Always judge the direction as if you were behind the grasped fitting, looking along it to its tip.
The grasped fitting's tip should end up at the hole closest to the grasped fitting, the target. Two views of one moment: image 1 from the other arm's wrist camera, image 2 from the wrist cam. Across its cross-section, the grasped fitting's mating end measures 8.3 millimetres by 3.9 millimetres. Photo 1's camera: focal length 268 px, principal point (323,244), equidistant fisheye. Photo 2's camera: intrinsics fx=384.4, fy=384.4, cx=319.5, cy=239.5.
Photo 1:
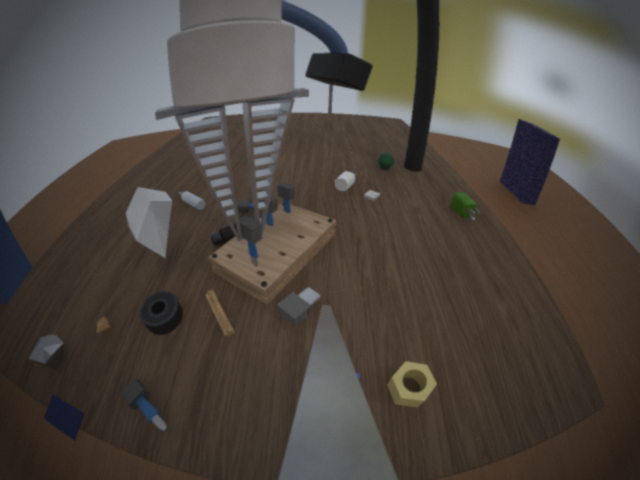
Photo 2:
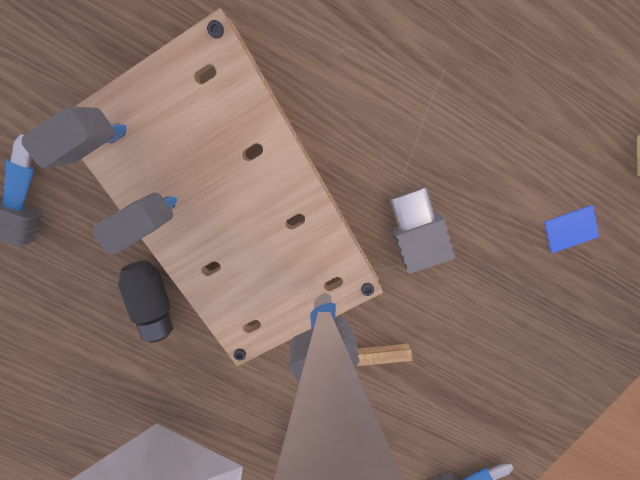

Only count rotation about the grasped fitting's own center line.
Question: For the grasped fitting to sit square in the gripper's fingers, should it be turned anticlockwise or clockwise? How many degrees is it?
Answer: clockwise, 30 degrees

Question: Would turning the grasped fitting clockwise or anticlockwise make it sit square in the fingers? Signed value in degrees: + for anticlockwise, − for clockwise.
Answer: -30
